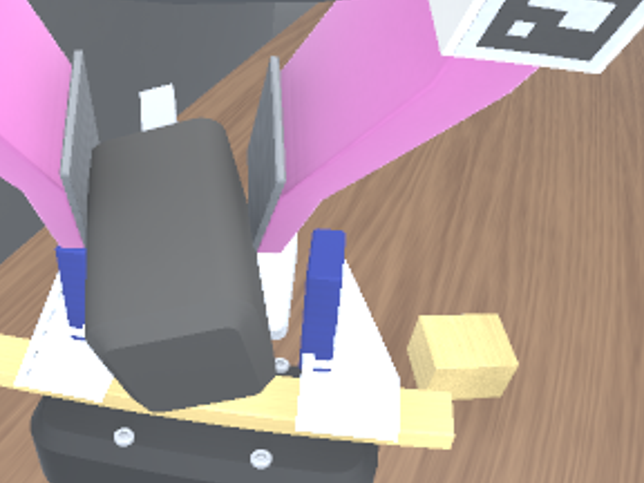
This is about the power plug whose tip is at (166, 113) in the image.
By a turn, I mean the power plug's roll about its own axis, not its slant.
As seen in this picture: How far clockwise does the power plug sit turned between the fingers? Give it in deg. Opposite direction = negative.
-17
